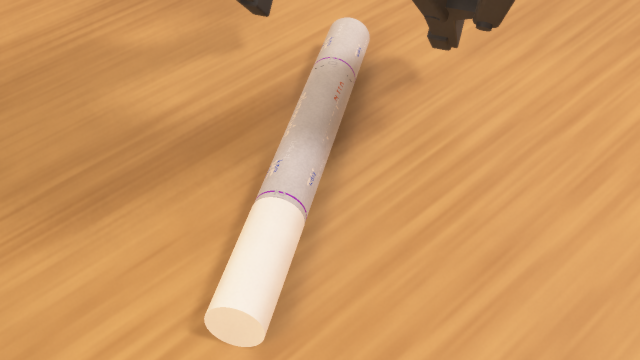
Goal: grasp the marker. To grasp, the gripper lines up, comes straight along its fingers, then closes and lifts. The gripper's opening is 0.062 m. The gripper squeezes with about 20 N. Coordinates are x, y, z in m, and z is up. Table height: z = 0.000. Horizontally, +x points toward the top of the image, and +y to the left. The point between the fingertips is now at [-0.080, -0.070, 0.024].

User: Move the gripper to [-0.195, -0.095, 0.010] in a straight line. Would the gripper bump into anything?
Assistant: Yes.
